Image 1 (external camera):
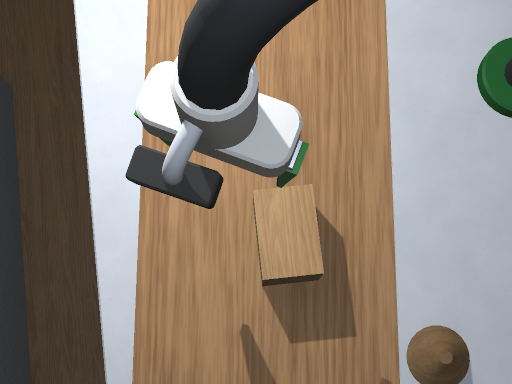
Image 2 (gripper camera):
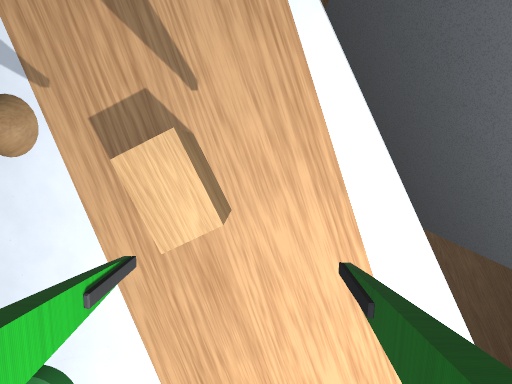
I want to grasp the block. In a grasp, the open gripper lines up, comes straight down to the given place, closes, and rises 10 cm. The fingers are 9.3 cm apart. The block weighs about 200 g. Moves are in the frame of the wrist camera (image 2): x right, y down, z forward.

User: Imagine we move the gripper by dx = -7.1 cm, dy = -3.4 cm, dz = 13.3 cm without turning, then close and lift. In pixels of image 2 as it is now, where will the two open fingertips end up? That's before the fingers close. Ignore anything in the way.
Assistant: (123, 190) and (220, 192)

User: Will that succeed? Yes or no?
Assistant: Yes
